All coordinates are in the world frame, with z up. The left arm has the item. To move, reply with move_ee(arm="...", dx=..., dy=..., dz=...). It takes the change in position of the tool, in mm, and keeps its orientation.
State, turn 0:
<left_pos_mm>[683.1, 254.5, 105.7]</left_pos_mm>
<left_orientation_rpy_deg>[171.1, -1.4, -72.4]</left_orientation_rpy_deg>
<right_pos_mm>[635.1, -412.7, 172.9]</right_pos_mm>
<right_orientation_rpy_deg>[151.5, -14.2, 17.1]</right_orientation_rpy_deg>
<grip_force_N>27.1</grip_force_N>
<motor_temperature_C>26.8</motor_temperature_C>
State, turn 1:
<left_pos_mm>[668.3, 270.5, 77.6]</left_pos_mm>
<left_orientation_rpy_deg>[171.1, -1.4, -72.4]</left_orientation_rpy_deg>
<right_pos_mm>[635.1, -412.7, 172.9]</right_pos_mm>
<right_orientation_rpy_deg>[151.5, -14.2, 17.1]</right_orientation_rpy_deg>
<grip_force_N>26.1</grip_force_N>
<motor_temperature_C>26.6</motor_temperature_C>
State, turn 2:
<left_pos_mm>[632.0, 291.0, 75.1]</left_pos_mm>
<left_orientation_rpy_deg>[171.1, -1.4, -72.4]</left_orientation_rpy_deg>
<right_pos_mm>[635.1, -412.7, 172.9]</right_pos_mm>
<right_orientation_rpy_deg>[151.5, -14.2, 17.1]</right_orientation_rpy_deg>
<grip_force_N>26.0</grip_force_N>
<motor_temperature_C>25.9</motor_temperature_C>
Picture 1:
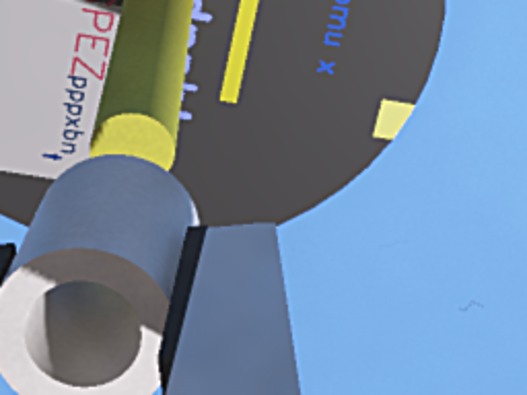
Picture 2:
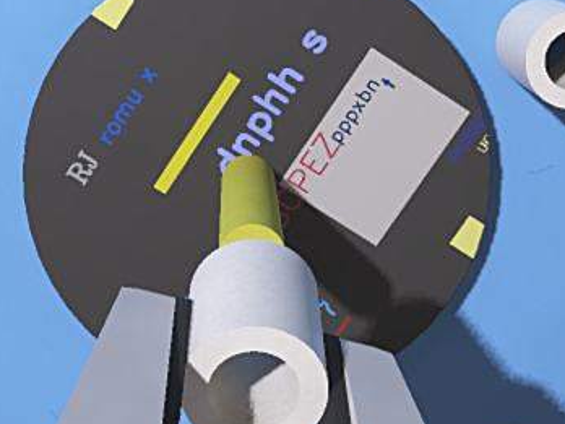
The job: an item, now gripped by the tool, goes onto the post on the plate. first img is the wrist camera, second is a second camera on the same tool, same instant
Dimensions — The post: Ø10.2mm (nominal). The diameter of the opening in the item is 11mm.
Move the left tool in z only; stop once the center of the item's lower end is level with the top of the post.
move_ee(arm="left", dx=0.0, dy=0.0, dz=-16.0)
